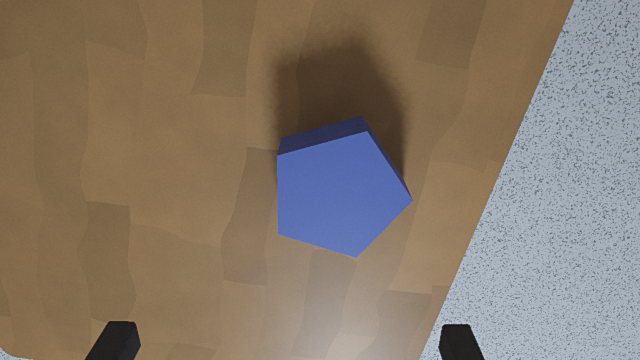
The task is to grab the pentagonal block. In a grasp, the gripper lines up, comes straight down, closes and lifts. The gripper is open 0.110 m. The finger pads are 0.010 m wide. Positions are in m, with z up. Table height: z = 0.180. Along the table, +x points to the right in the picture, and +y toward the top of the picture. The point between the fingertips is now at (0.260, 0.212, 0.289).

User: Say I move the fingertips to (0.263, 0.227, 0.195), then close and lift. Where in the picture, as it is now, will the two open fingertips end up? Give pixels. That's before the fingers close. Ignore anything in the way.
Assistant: (205, 184) and (403, 186)

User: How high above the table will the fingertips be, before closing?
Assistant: 0.015 m

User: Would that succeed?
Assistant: No

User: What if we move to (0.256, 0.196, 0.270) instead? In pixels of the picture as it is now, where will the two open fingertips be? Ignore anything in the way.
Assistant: (153, 328) and (413, 330)

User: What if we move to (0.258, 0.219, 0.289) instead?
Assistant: (128, 320) and (434, 322)

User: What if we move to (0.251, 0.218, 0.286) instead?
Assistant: (113, 317) and (414, 319)

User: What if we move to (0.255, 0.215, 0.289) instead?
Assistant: (122, 327) and (425, 330)

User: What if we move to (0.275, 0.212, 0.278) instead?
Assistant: (187, 313) and (470, 315)
